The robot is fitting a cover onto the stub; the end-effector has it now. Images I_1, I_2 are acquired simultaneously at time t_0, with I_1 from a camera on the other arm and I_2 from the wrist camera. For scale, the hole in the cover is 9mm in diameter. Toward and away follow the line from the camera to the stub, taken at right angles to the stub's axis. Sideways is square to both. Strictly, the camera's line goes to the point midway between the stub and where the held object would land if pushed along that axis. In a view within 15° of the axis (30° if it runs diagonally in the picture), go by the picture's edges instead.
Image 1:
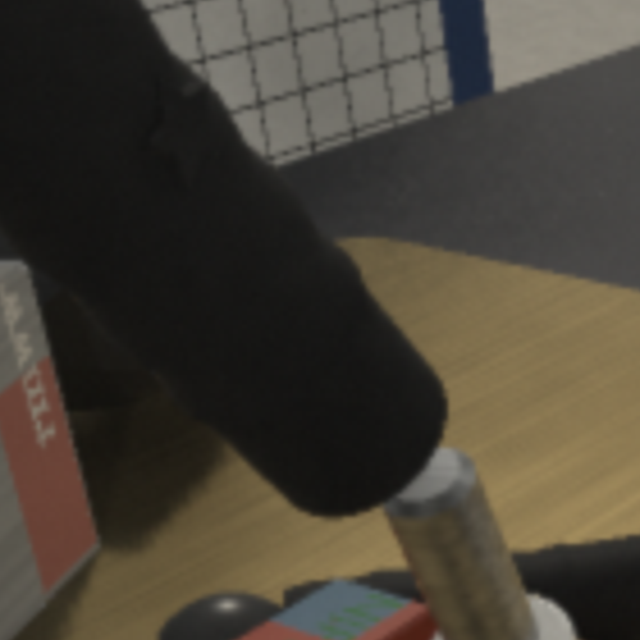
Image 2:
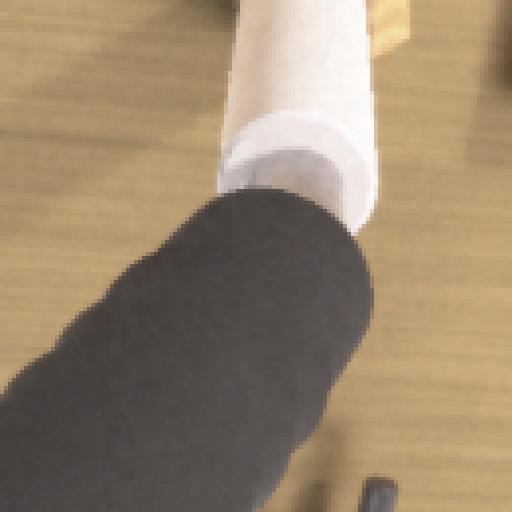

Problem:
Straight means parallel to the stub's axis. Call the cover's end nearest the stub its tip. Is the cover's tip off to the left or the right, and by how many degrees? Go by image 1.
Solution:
The right, 13°
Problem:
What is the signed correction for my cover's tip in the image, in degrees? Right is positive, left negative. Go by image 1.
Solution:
-13°
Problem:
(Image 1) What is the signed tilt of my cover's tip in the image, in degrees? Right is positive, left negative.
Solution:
13°
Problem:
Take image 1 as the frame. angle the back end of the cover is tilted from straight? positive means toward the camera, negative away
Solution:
+8°
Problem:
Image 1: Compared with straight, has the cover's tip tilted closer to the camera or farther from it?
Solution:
Farther from the camera.
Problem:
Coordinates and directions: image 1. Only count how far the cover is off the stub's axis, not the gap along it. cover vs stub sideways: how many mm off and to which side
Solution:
3.4 mm, left
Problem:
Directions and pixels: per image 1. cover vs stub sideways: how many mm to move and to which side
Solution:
3.4 mm, right
